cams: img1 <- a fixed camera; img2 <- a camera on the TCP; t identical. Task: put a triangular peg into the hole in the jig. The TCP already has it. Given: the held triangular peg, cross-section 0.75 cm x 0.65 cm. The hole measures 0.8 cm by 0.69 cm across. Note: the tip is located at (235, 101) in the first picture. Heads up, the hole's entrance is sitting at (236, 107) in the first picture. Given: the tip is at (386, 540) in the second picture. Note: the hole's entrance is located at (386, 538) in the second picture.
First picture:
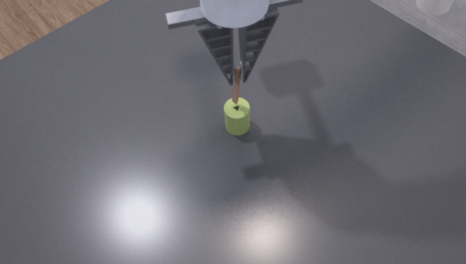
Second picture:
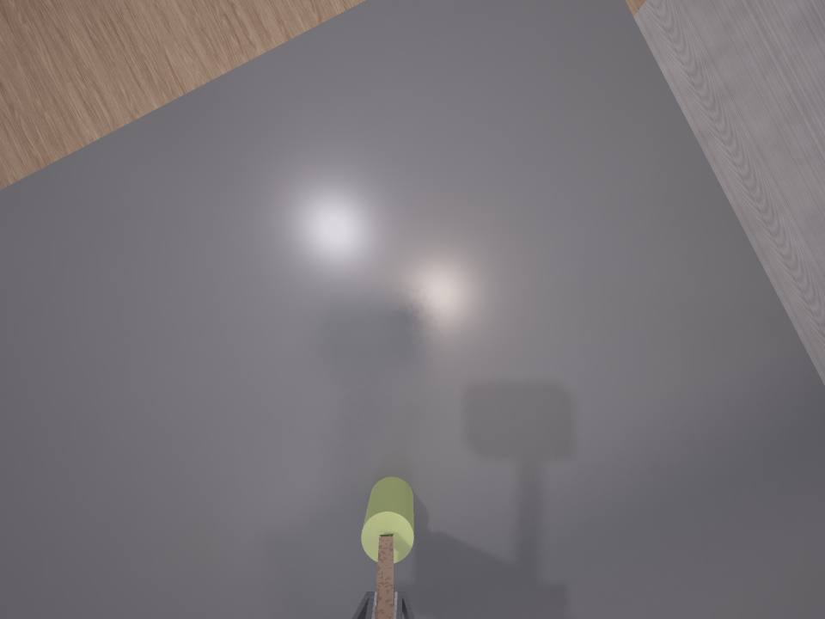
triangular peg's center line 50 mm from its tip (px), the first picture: (237, 71)
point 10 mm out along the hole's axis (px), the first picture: (236, 102)
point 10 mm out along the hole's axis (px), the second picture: (385, 552)
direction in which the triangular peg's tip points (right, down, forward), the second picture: [-0.07, 0.00, 1.00]
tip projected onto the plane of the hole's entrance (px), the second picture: (387, 531)
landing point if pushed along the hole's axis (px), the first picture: (235, 105)
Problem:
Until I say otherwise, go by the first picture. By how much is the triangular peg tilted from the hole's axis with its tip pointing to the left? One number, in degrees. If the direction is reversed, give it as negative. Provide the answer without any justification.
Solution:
+4
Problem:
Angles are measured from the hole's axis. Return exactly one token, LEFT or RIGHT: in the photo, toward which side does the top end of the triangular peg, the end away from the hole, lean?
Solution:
RIGHT
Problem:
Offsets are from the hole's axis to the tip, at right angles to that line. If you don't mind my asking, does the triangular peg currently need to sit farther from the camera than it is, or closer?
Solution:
closer
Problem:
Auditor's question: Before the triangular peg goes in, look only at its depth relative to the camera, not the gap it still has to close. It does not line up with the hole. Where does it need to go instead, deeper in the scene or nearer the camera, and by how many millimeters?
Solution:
Nearer the camera, 3.7 mm
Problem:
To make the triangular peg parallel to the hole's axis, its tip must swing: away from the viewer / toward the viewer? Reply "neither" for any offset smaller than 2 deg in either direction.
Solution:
neither
